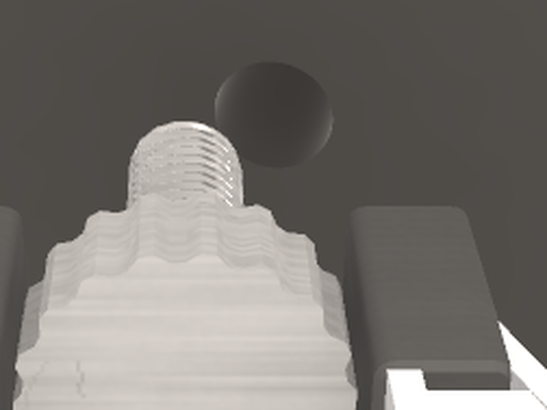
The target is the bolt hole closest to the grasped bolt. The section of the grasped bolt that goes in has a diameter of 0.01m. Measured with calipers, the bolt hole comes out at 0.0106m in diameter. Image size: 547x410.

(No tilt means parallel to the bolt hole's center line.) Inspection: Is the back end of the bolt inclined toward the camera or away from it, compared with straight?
The back end is inclined 8° toward the camera.

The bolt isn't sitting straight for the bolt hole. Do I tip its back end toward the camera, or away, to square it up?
Away

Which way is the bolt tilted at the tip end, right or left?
Left

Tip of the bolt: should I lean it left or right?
Right.

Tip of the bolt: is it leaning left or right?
Left.

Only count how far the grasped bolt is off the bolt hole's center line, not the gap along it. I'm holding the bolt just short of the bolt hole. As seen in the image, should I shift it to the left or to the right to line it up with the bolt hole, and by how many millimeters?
To the right, 6 mm

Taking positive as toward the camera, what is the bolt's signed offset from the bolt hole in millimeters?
-4 mm

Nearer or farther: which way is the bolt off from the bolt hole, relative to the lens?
Farther
